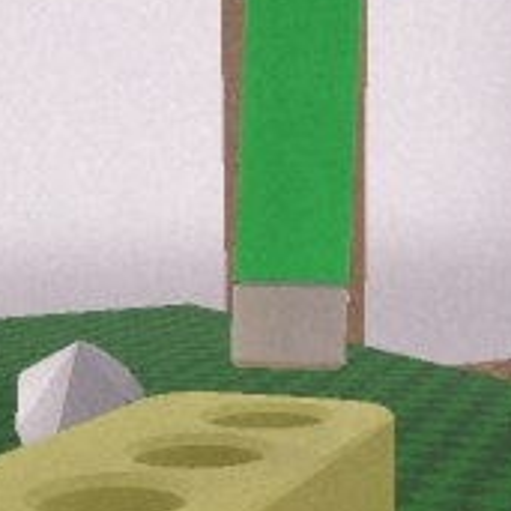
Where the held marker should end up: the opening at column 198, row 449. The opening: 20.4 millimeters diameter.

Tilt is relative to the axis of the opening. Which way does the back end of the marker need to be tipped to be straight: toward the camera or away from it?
The back end needs to be tipped toward the camera.
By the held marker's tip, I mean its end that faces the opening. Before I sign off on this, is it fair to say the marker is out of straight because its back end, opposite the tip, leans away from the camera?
Yes
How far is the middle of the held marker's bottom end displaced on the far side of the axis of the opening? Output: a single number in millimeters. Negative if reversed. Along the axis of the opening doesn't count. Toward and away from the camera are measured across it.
-2.2
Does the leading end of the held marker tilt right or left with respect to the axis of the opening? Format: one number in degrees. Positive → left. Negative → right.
3
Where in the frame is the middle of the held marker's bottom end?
(286, 368)
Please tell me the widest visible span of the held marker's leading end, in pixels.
100 px
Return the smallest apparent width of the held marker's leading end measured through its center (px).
2 px
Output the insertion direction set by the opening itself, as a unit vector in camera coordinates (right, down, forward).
[0.04, 0.98, 0.21]
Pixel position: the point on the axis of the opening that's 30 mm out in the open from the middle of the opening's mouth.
(193, 251)
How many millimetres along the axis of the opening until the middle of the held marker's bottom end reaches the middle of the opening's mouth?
12.6 mm
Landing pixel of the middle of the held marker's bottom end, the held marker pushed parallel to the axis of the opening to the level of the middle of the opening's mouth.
(287, 451)
